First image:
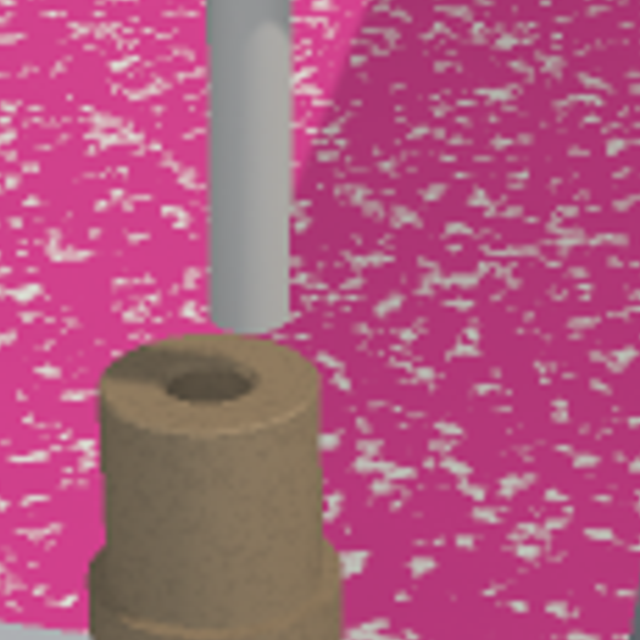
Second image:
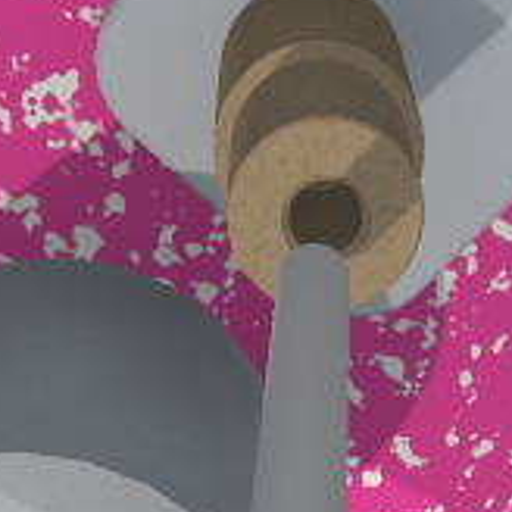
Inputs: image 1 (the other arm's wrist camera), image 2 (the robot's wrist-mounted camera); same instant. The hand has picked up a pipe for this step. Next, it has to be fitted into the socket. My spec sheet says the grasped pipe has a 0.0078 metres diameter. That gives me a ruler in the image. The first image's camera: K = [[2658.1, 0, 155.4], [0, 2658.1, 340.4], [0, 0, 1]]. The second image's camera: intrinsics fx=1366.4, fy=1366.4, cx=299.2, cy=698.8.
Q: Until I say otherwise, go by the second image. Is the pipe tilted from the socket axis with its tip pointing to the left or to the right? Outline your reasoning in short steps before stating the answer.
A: Tip at x=313, y=278
30 mm back along its center line: x=305, y=413
If it were straight, that would be at x=324, y=413
The difference has a component of 18.8 px to the left
At about 11.08 px/mm, that's 18.8 / 11.08 = 1.7 mm
Its rear end leans asin(1.7 / 30) = 3° that way, so its tip points to the right
Answer: Right
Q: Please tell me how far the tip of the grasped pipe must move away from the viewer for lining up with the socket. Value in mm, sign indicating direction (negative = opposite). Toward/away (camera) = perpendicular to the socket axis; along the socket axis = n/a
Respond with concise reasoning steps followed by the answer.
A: The second image: tip at x=313, y=278, socket at x=325, y=220
The first image: tip at x=248, y=314, socket at x=208, y=380
Let g be the gap along the axis, d the offset away from the second image's camera, and s the offset to the right in the second image
s ≈ -1.8 mm
In the second image it looks 5.7 mm out along the axis: 0.35 g + 0.94 d + 0.02 s = 5.7
In the first image it looks 6.1 mm out along the axis: 0.89 g + 0.23 d + 0.38 s = 6.1
Solving: g = 6.7 mm, d = 3.6 mm
Answer: -3.6
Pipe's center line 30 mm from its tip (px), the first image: x=250, y=22
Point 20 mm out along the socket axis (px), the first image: x=202, y=189
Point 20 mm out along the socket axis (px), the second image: x=333, y=296
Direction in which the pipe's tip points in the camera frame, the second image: [0.03, -0.64, 0.77]
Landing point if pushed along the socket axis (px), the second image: x=312, y=254
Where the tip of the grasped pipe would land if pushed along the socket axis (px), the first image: x=250, y=377
